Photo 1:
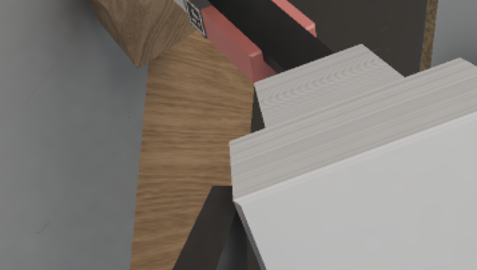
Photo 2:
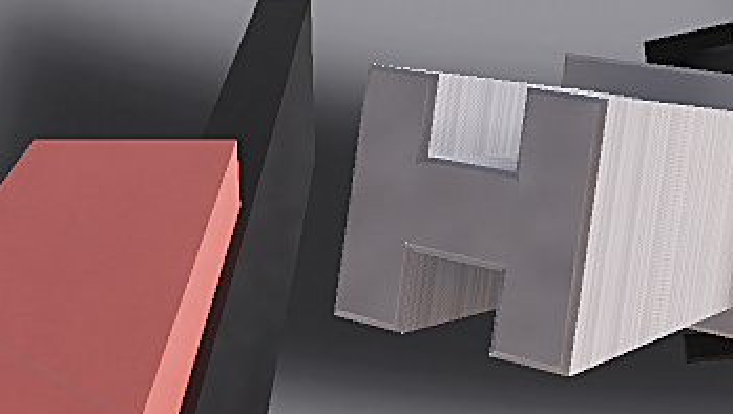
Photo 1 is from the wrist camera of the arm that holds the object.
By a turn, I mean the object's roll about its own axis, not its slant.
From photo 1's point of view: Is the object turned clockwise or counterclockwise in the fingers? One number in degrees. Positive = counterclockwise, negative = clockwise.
19
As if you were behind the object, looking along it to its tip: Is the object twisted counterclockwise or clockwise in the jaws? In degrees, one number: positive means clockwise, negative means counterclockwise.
-19
